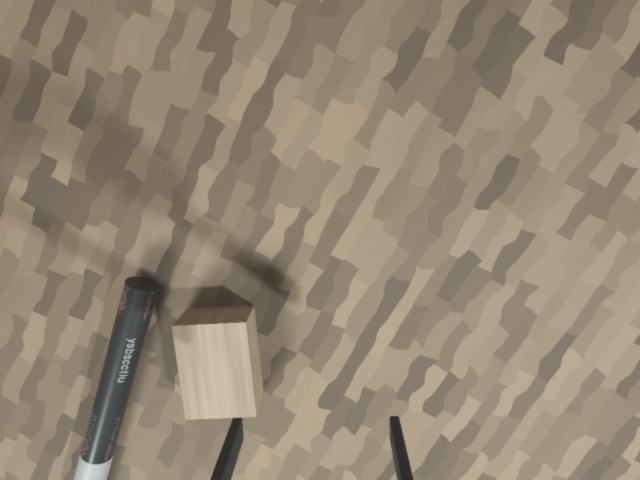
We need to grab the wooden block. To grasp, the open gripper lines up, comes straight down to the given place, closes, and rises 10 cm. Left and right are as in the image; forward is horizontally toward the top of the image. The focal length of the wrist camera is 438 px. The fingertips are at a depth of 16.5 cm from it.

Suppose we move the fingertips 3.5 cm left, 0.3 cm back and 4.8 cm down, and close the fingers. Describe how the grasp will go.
A finger hits the wooden block on the way in.

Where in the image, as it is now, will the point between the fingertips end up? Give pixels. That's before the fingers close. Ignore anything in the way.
(248, 367)

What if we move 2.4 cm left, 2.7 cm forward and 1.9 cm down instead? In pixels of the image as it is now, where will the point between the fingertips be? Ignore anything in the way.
(259, 337)

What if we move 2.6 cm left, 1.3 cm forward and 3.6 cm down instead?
(261, 350)

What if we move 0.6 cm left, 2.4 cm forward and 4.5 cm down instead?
(308, 320)

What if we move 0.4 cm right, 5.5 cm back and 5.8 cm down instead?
(327, 448)
